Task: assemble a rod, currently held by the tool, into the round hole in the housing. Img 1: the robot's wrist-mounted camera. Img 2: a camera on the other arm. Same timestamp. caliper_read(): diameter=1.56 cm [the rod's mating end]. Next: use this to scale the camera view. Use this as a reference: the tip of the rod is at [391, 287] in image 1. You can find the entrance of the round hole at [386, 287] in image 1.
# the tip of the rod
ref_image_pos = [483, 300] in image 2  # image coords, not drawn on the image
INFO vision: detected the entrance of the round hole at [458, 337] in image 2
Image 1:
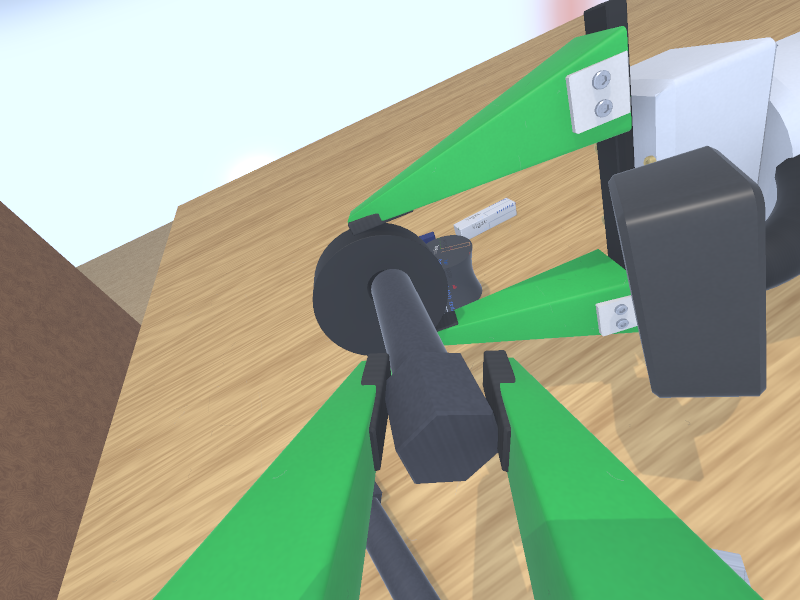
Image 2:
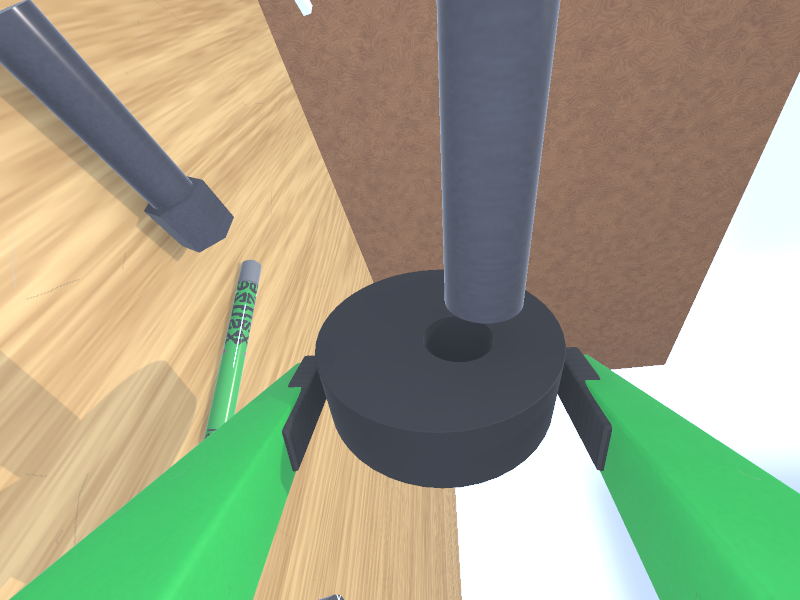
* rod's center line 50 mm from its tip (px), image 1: [424, 374]
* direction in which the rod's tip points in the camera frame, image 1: [-0.19, -0.46, 0.87]
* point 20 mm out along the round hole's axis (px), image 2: [457, 259]
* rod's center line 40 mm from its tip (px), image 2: [493, 65]
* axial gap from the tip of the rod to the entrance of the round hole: 11.7 mm
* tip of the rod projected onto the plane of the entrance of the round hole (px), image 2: [481, 343]
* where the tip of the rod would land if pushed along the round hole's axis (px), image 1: [387, 275]

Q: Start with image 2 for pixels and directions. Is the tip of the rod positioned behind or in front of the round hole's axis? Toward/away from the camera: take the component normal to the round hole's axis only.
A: in front

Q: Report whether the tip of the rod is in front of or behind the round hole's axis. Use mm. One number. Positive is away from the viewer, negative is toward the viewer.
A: -1.8

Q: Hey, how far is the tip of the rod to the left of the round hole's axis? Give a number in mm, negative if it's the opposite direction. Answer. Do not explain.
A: -5.2
